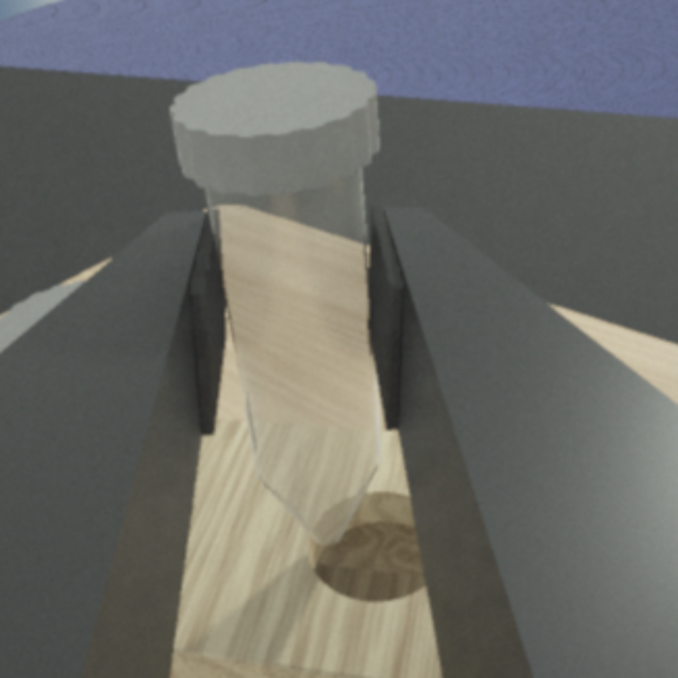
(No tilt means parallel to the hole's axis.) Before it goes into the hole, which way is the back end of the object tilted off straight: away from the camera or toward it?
The back end is tilted 2° toward the camera.
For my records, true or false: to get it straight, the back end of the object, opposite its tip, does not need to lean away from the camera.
False
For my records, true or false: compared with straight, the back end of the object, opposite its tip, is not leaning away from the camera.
True
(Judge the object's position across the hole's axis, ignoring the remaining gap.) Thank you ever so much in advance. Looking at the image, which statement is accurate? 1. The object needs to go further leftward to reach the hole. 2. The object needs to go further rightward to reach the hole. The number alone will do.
2
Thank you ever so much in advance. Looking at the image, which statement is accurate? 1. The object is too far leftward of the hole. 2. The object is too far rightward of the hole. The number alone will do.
1
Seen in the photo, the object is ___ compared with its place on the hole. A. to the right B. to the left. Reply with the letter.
B
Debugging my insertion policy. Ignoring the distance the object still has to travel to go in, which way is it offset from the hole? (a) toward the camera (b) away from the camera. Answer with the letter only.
b
